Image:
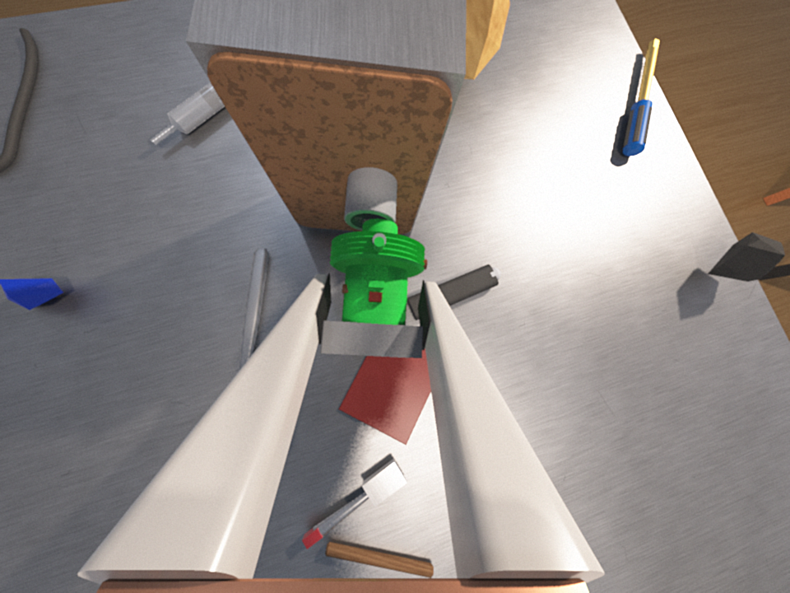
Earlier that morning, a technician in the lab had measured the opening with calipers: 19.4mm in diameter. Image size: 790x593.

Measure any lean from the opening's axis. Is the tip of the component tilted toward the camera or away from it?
toward
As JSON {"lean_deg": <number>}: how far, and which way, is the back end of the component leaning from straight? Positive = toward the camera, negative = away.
{"lean_deg": -1.8}
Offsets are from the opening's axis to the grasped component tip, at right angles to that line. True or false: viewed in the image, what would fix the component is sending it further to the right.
False
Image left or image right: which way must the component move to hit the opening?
Image left
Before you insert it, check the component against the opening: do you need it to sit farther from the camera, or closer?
Closer
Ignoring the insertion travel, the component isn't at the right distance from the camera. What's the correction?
Bring it closer to the camera.
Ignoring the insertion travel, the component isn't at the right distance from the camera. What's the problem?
It's too far from the camera.
